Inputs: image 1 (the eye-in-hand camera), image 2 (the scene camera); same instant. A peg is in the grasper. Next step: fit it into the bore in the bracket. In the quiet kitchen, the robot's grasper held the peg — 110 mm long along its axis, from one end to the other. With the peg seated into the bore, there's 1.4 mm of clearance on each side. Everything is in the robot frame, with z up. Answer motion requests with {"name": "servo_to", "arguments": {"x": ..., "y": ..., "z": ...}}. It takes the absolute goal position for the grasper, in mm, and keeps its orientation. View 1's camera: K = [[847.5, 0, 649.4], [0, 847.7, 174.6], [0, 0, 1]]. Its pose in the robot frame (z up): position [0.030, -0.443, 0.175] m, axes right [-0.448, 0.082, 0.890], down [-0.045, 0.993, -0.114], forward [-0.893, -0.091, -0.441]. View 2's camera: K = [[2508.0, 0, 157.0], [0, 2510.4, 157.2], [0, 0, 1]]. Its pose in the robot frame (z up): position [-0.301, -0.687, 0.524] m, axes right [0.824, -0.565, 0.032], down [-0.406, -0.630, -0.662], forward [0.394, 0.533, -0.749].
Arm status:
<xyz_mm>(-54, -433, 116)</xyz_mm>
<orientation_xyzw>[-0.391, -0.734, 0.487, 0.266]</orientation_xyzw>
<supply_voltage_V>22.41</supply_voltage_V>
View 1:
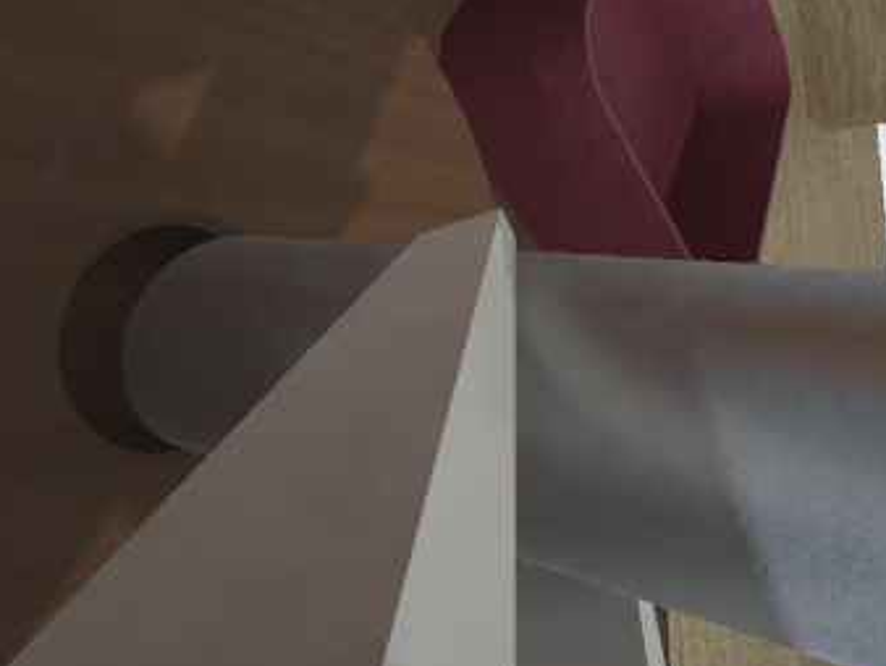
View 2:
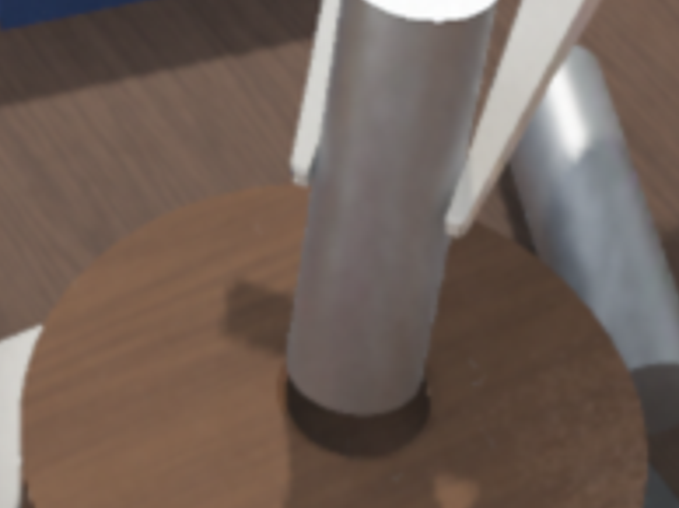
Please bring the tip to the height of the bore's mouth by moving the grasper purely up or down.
{"name": "servo_to", "arguments": {"x": -54, "y": -433, "z": 106}}
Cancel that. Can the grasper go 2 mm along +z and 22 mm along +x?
{"name": "servo_to", "arguments": {"x": -32, "y": -433, "z": 118}}
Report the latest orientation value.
[-0.391, -0.734, 0.487, 0.266]
